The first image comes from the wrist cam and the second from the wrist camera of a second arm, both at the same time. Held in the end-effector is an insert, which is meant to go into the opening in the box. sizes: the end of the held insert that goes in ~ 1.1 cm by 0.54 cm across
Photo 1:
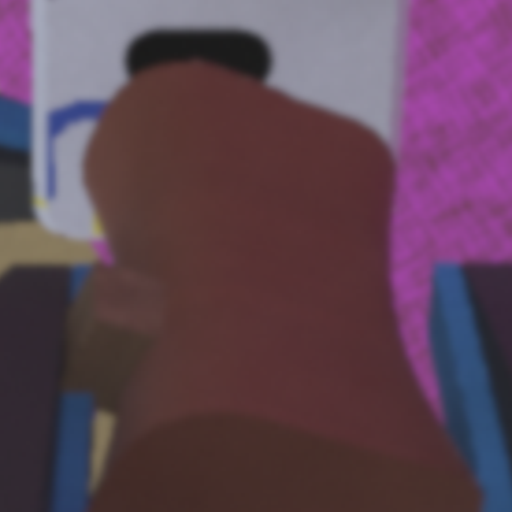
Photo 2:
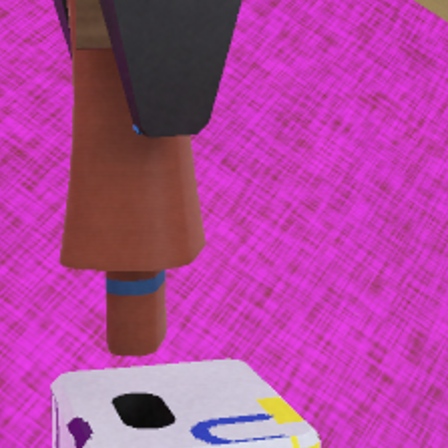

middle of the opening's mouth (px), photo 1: (198,61)
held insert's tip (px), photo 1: (229,105)
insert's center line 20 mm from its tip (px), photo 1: (251,254)
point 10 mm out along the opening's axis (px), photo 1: (200,126)
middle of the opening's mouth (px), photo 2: (142,410)
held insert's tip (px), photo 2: (137,343)
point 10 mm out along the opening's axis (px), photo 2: (142,321)
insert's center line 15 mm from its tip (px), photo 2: (134,206)
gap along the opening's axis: 7 mm
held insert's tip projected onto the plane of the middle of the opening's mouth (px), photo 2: (138,403)
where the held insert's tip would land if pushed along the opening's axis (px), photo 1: (227,61)
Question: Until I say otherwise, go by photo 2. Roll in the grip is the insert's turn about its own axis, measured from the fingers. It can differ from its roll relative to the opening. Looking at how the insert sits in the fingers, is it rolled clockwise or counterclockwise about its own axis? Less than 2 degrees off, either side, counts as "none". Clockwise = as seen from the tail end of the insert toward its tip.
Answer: clockwise
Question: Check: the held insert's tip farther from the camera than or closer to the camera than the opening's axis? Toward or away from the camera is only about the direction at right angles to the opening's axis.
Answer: farther
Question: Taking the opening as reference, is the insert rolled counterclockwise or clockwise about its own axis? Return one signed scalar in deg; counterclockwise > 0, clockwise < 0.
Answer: -23
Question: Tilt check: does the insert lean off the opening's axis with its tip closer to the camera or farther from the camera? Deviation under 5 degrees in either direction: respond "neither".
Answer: neither
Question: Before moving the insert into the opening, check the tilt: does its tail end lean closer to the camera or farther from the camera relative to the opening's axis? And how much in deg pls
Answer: 2 degrees farther
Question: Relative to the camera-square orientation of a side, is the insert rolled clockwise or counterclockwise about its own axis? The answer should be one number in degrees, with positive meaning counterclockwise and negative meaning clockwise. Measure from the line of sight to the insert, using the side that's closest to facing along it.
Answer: -11
